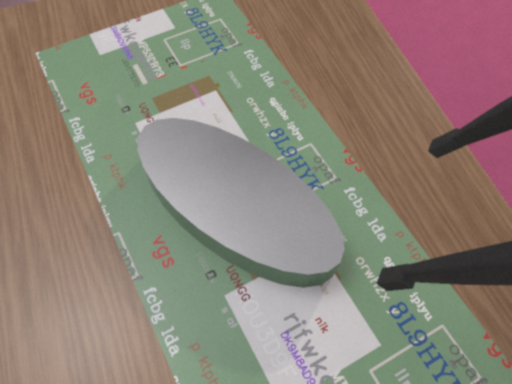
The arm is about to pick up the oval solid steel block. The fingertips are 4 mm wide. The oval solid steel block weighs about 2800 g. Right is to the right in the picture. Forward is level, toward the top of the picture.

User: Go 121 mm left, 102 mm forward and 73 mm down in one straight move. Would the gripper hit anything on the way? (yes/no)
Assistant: no
